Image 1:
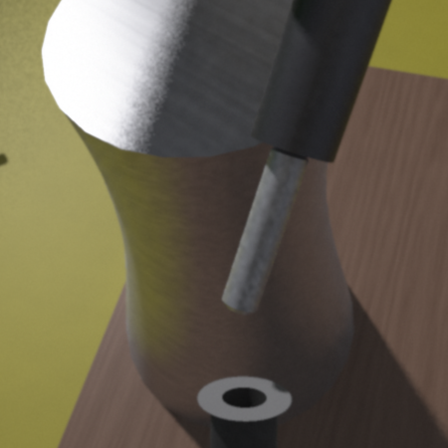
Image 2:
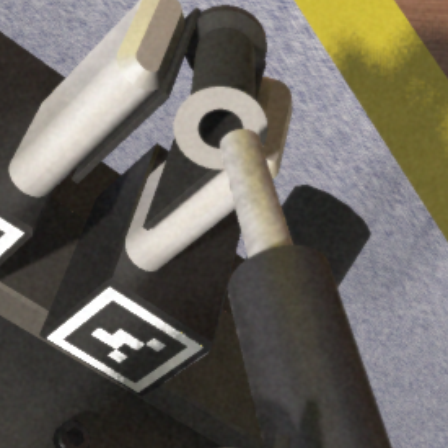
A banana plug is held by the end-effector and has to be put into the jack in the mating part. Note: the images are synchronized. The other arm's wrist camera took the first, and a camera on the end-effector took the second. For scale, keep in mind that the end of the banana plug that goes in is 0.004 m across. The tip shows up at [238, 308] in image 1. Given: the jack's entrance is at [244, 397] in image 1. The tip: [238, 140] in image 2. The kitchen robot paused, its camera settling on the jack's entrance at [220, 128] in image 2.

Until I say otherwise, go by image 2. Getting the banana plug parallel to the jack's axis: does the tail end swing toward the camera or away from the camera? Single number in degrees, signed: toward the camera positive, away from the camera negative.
12
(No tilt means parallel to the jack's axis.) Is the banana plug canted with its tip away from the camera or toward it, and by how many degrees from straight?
Tip toward the camera, 12°
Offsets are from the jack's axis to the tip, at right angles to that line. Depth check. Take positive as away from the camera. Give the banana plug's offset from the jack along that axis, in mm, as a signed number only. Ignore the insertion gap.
-3.5
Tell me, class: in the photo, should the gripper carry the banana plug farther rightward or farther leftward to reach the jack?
It should carry it farther leftward.
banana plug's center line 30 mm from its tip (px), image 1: [332, 27]
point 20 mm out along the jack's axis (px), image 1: [246, 211]
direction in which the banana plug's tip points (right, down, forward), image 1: [-0.29, 0.92, 0.27]
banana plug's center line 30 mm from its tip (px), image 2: [314, 402]
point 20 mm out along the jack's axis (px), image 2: [214, 237]
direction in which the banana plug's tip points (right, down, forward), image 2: [-0.25, -0.65, 0.72]
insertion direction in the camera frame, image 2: [-0.06, -0.48, 0.88]
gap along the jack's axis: 8.6 mm
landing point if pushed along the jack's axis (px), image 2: [239, 100]
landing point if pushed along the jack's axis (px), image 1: [237, 381]
